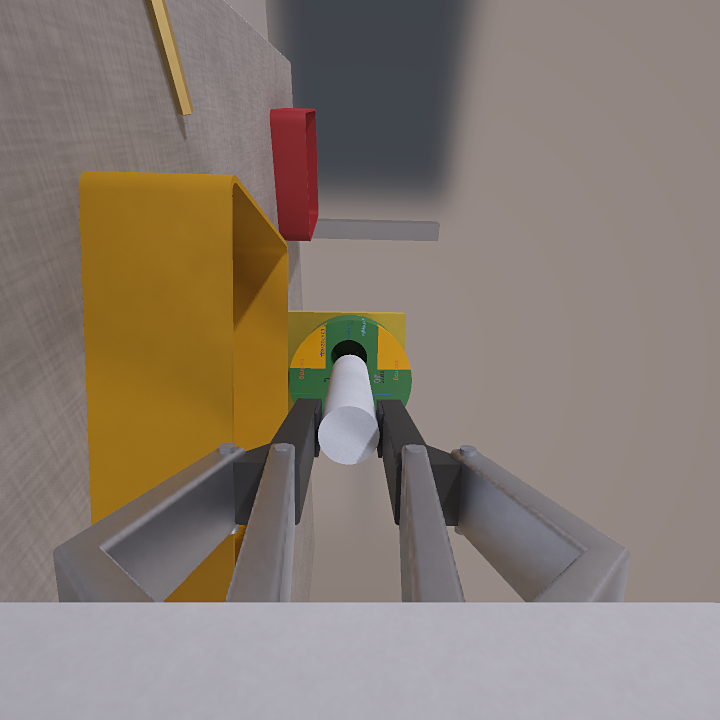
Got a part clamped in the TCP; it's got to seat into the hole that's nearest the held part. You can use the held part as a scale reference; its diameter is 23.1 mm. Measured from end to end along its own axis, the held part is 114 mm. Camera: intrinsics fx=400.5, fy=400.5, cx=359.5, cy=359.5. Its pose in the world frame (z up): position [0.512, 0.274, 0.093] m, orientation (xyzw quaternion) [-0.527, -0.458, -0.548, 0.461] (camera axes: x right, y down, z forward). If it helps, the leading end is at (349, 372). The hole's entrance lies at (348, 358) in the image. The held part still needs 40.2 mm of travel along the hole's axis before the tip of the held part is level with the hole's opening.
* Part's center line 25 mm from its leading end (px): (349, 380)
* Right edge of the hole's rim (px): (367, 358)
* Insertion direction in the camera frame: [-0.02, -0.18, 0.98]
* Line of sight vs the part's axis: 12°
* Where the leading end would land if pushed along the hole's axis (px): (349, 360)
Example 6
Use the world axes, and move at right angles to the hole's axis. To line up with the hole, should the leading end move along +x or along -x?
-x
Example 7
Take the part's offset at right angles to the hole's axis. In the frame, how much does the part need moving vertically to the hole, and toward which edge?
2.1 mm, toward the top edge
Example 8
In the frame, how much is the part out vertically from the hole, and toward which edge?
2.1 mm, toward the bottom edge
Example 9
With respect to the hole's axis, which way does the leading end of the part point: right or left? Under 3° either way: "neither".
neither
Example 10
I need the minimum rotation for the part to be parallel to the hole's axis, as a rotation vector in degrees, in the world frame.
[0, 0, 0]
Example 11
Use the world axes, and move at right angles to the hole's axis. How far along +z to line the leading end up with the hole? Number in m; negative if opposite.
-0.0009
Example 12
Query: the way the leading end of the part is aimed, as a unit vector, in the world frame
[-0.03, 1.00, 0.00]
